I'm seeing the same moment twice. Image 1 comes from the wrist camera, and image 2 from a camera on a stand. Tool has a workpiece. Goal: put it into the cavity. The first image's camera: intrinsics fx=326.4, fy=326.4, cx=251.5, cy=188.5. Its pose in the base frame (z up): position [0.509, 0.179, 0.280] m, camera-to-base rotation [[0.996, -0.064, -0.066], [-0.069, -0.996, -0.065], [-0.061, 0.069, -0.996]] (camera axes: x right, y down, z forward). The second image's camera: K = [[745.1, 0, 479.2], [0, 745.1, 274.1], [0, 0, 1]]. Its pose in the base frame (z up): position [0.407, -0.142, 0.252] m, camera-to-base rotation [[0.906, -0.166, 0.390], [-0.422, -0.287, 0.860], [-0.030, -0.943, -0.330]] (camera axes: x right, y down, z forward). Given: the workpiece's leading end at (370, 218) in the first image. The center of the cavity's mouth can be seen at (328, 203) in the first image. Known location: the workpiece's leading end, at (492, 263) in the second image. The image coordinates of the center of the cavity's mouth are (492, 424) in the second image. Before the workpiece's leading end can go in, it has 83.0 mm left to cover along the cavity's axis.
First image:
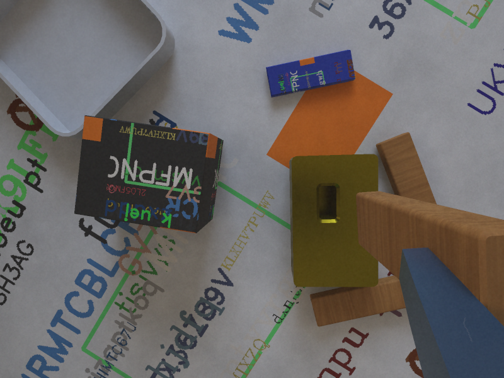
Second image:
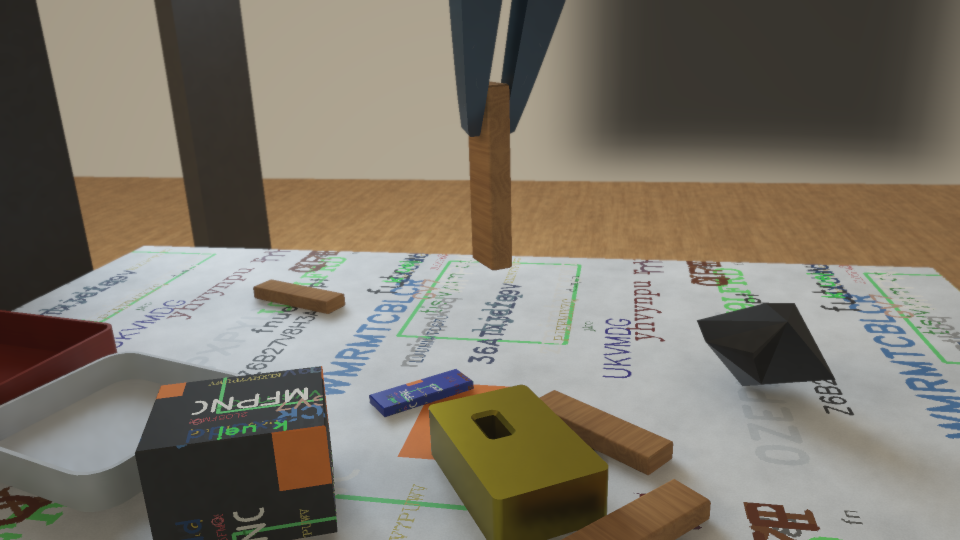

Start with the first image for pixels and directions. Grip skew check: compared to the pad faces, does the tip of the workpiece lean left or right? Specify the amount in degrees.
Right, 1 degree

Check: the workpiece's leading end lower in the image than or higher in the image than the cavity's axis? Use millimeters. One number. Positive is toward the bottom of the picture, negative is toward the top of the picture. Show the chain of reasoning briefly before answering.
Tip at (370, 218), cavity at (328, 203)
Gap along the axis ≈ 83.0 mm
Pushed straight in, it lands at (332, 198)
Its miss has a component of 4.5 px toward the top of the picture
Scale that way ≈ 1.49 px/mm
Offset = 4.5 / 1.49 = 3.0 mm
Answer: -3.0

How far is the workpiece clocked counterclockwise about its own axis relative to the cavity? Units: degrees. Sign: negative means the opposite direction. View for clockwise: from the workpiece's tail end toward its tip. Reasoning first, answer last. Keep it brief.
Across its tip, its midline runs from (368, 193) to (371, 242)
Matched to the cavity, that would run from (370, 193) to (370, 242)
So it's rolled about 3° counterclockwise
Answer: 3

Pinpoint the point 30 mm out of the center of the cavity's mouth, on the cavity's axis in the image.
(337, 208)

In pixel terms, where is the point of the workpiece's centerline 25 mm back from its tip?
(392, 229)

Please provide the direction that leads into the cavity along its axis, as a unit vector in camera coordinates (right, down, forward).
[0.06, -0.07, 1.00]

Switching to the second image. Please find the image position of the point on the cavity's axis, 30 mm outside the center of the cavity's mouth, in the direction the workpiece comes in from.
(491, 369)

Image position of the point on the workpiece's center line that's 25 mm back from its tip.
(490, 210)

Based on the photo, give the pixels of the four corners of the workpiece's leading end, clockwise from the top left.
(473, 258), (491, 255), (511, 267), (492, 270)

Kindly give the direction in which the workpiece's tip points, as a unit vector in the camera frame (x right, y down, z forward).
[0.03, 0.94, 0.33]

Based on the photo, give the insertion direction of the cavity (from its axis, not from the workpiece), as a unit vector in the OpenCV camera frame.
[0.03, 0.94, 0.33]

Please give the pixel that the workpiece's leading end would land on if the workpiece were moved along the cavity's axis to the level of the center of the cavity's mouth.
(496, 419)
